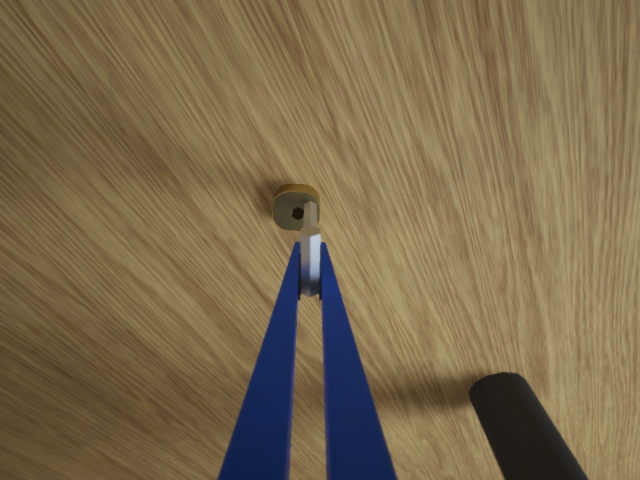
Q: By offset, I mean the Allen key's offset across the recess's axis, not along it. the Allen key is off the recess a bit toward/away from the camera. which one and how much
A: toward, 6 mm
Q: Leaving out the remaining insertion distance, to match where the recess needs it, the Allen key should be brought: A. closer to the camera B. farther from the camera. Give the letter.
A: B
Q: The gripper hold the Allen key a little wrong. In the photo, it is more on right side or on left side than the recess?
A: Right side
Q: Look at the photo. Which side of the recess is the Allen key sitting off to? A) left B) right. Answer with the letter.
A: B
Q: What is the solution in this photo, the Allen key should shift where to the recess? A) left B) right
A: A
